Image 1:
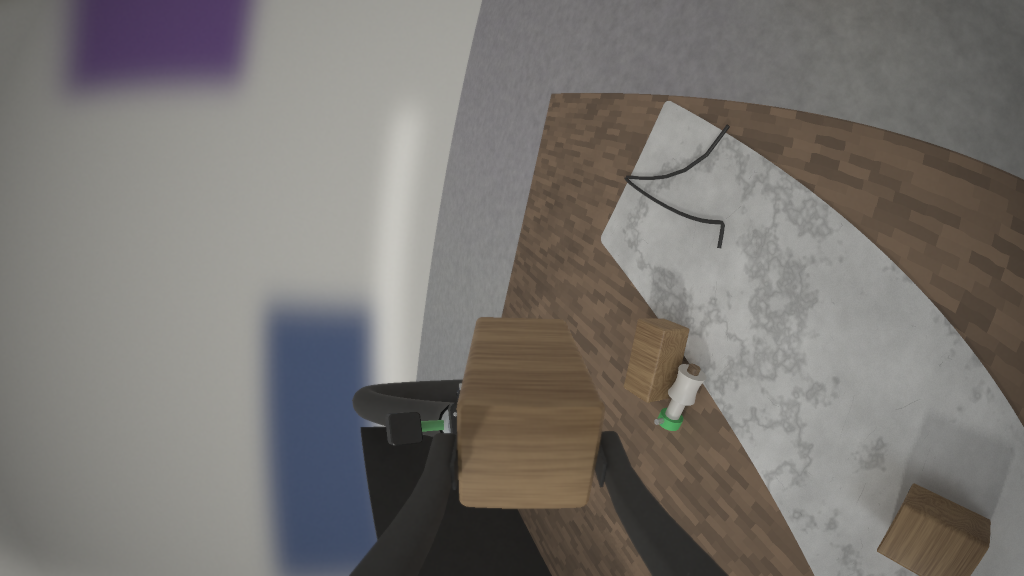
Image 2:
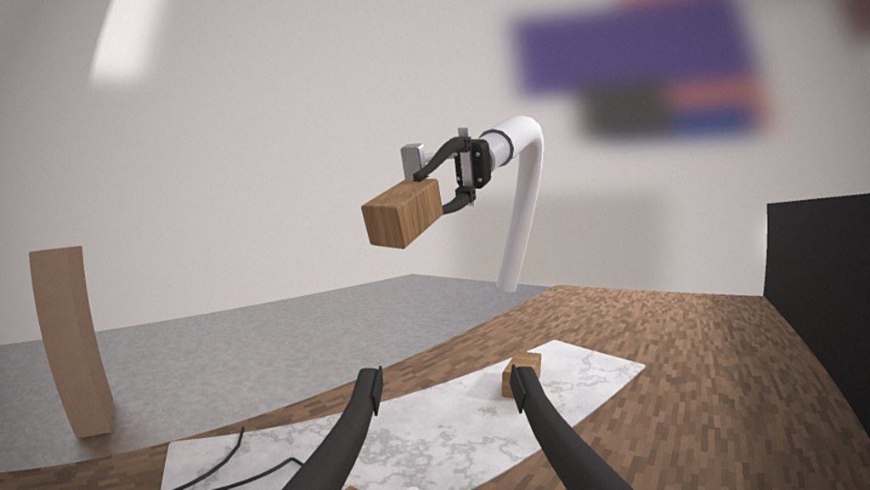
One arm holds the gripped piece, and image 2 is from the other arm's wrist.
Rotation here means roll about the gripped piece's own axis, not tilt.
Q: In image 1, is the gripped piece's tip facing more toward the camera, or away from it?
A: Away
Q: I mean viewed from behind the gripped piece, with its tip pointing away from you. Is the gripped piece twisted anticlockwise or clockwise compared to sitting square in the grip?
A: Clockwise
